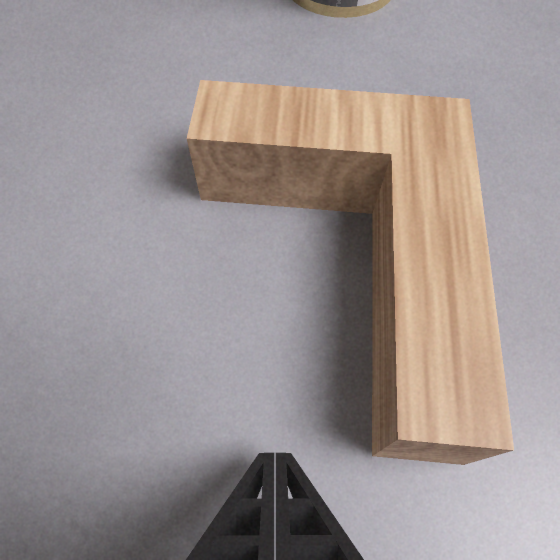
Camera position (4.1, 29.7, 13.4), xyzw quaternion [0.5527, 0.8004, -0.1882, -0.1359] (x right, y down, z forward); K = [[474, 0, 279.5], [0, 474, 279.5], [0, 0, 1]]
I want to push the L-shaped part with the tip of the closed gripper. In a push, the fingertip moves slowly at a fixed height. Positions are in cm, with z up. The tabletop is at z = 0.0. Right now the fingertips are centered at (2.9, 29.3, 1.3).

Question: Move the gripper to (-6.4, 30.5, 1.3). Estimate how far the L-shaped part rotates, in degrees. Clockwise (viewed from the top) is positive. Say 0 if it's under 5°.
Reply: -30
